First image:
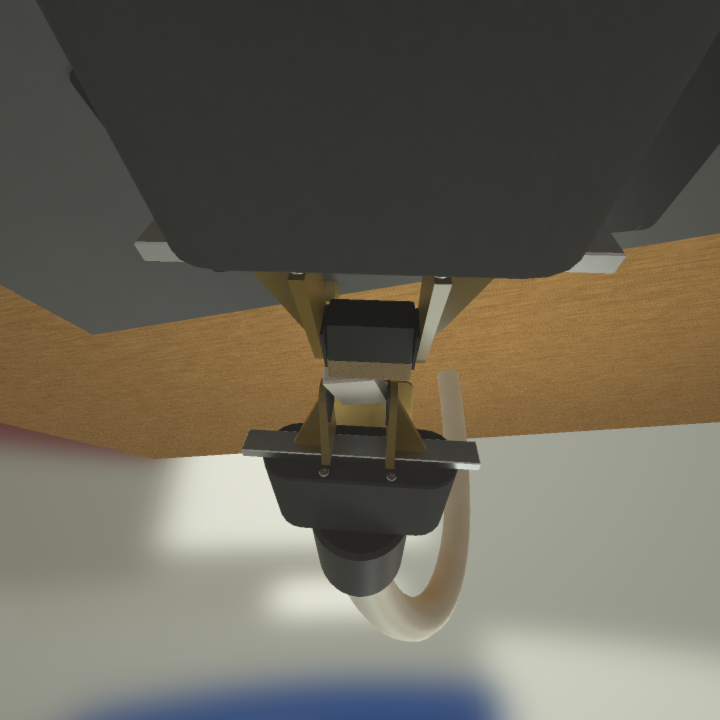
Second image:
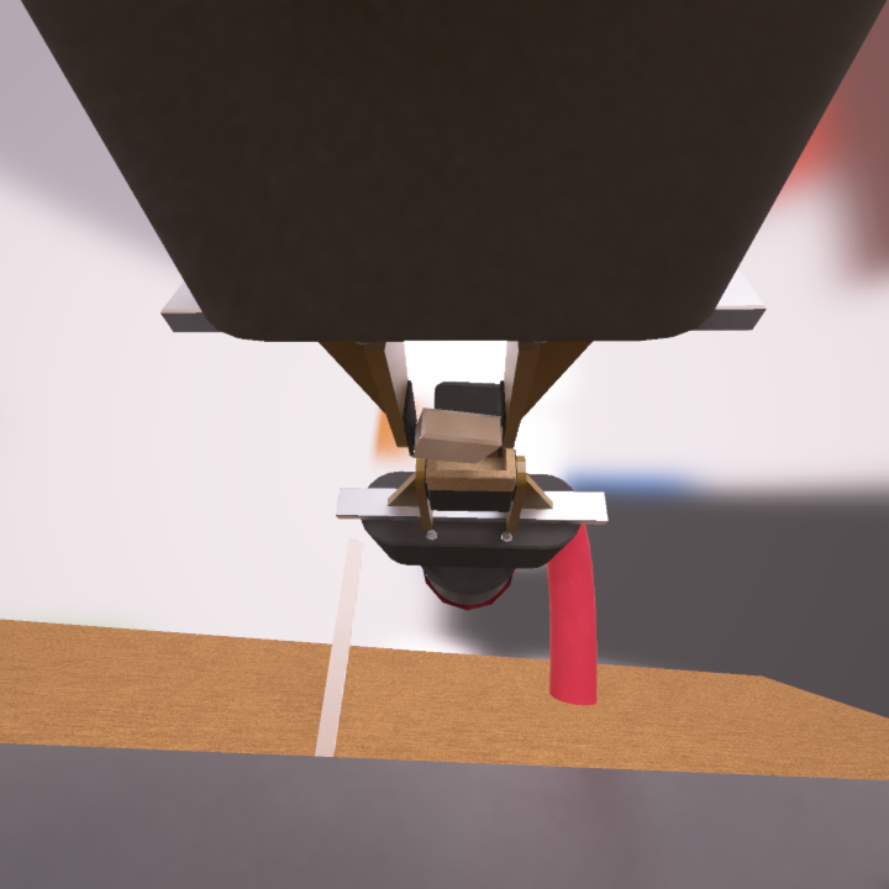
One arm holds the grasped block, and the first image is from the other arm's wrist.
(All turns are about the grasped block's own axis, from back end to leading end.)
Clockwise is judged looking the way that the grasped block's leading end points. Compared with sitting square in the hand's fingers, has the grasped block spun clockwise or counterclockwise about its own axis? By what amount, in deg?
Clockwise, 3°
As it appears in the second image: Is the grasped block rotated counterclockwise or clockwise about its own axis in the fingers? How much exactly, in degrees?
Clockwise, 3°
